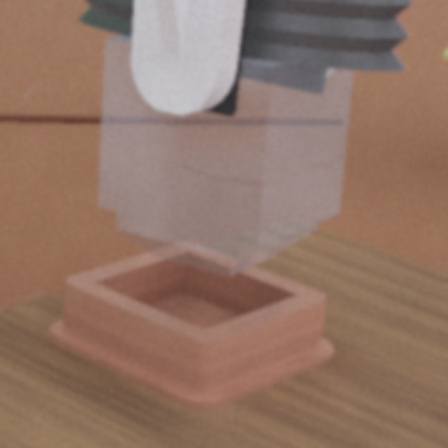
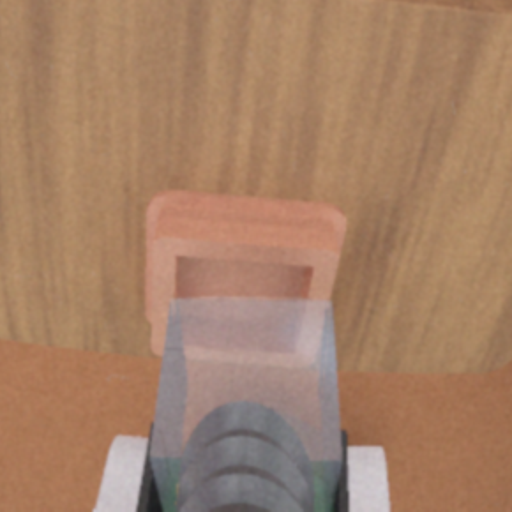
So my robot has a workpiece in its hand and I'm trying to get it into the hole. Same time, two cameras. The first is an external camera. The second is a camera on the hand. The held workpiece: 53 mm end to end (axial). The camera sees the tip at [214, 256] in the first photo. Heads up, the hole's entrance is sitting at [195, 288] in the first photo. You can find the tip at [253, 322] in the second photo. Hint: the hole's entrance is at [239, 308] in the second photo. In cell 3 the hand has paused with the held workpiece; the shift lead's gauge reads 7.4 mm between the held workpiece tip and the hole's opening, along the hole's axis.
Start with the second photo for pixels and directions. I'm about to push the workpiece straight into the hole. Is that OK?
No. Tilt the workpiece's rear end 3° towards the camera, pivoting on its tip. Roll it 6° clockwise, as seen from its rear end. Shift the workpiece 2 mm left and 4 mm away from the camera. Then push it straight in.
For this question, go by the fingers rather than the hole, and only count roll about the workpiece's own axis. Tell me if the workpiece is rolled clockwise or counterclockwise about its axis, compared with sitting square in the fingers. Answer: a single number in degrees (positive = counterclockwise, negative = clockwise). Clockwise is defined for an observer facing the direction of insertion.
0
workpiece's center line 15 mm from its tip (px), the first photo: [221, 161]
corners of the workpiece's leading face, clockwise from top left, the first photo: [155, 256], [203, 237], [274, 256], [227, 276]
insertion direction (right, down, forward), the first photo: [-0.04, 0.93, 0.37]
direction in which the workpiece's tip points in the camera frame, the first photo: [-0.01, 0.95, 0.33]
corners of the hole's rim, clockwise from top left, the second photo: [176, 255], [314, 266], [295, 353], [172, 344]
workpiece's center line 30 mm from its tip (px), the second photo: [248, 489]
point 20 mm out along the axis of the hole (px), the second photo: [236, 401]
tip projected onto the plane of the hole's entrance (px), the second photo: [253, 290]
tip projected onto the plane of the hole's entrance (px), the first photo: [210, 301]
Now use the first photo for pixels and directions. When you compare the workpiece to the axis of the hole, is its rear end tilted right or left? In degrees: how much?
left, 2°
